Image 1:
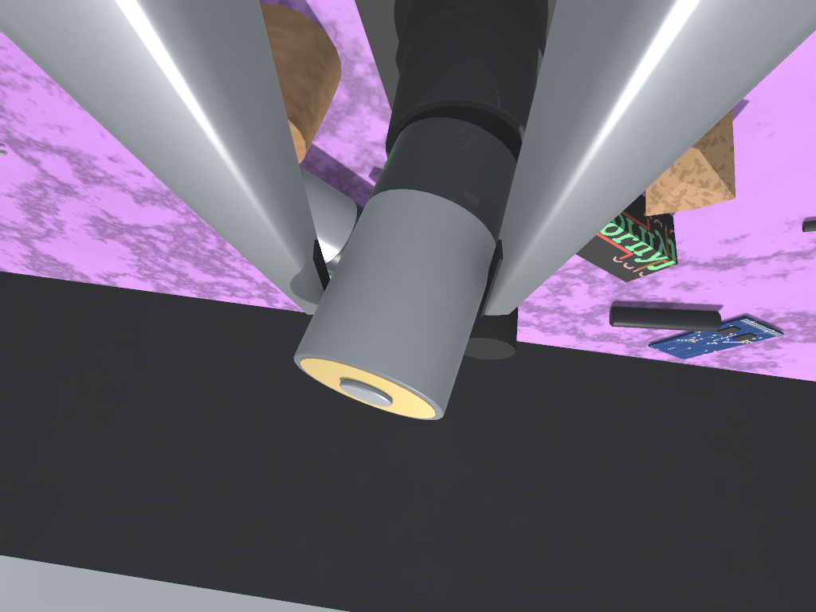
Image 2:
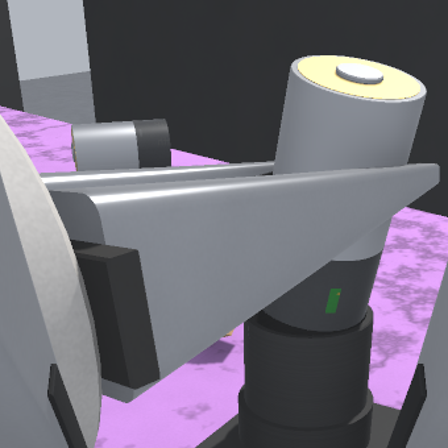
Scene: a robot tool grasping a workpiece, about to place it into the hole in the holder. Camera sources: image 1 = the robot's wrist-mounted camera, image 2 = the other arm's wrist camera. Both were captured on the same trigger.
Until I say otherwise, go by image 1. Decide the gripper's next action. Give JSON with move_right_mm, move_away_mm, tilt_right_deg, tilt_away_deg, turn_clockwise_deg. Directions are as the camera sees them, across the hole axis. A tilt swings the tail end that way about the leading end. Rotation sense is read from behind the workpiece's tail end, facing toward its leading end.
{"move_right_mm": 0.2, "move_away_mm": -0.1, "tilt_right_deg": 12, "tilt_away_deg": -1, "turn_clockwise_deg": 0}

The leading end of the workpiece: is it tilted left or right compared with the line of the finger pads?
right

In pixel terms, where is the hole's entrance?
(457, 157)

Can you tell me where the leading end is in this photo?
(455, 167)

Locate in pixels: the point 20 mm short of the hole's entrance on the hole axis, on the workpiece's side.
(449, 222)

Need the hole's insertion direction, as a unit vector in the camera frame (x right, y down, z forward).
[0.14, -0.90, 0.41]

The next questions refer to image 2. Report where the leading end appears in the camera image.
(309, 300)

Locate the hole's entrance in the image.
(308, 311)

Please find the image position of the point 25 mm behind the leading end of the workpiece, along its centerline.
(327, 218)

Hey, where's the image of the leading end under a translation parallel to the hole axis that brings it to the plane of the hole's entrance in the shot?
(309, 311)

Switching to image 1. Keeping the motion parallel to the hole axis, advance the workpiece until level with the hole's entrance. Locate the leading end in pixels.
(457, 157)

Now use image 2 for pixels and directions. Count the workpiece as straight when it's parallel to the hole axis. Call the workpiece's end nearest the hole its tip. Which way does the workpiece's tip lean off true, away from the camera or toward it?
Away

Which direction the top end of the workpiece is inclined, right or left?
It is inclined to the right.

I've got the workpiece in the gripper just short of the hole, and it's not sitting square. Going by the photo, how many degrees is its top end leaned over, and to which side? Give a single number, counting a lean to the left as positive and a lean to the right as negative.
-9°
